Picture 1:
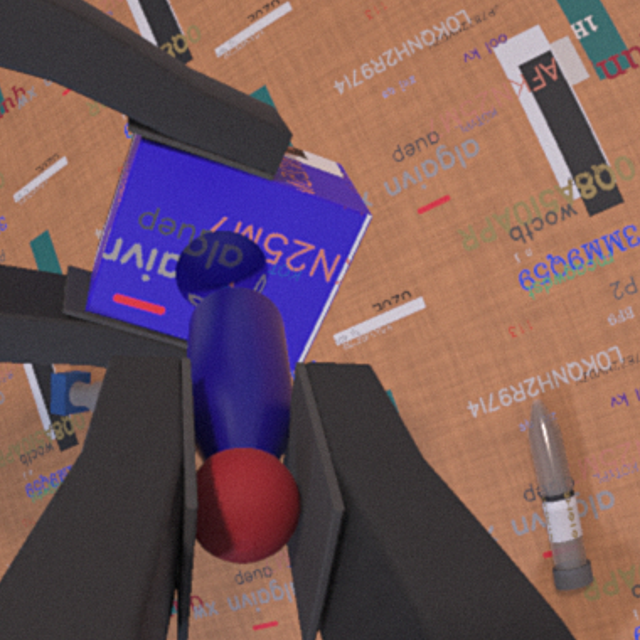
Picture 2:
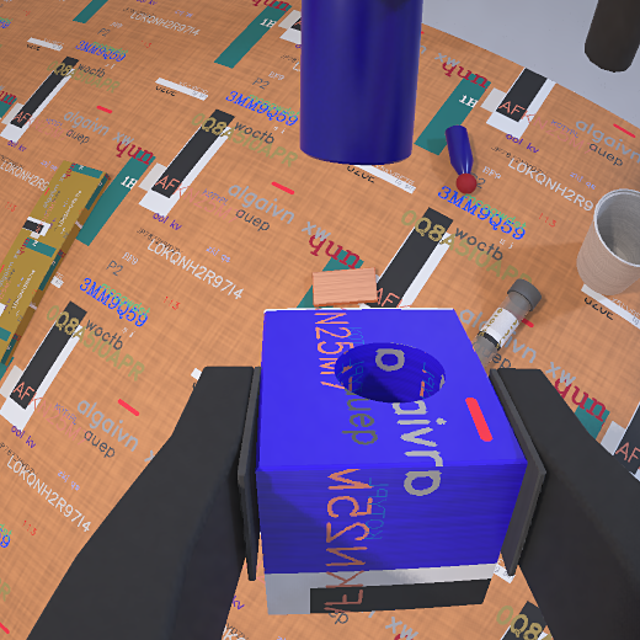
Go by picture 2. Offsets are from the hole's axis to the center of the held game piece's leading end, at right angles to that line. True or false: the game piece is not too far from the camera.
True

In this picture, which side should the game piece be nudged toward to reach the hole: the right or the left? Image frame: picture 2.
It should be nudged toward the right.

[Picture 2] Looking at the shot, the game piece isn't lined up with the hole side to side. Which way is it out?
Left

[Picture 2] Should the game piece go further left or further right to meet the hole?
right

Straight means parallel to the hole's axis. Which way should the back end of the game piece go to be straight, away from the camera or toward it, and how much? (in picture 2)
Away from the camera, 3 degrees.

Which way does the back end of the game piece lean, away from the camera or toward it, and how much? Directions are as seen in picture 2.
Toward the camera, 3 degrees.
